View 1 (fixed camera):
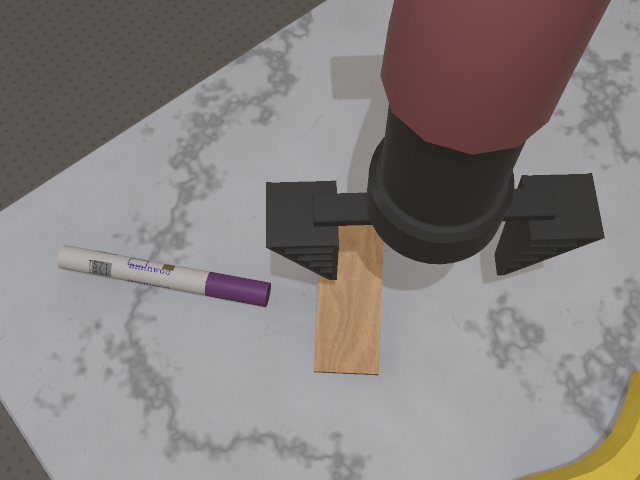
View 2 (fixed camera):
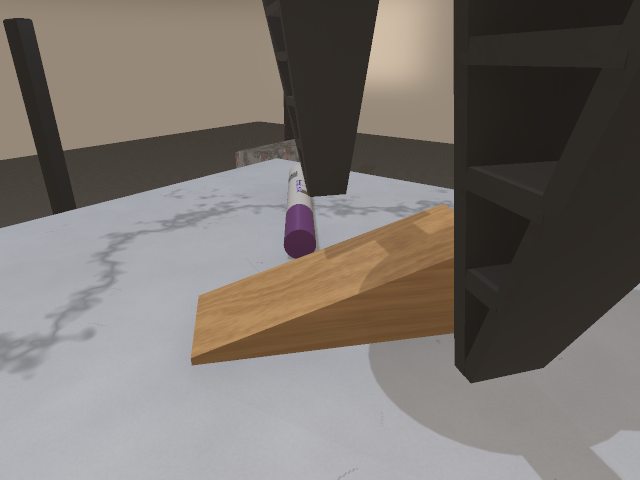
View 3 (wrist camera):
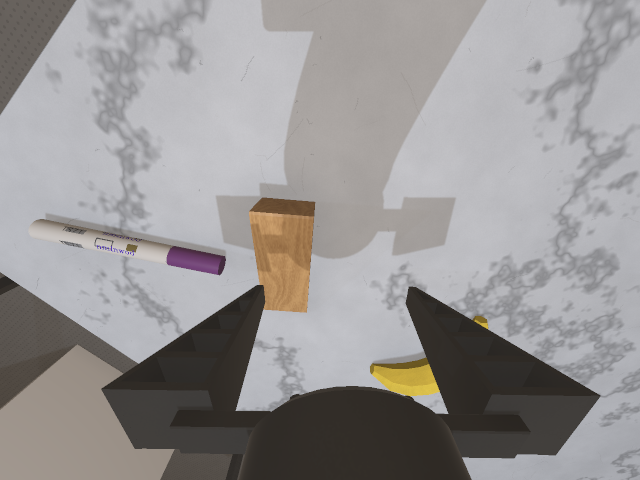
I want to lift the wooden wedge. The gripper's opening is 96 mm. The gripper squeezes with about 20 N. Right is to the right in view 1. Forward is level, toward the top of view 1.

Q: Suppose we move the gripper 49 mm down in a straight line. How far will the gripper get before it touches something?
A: About 25 mm
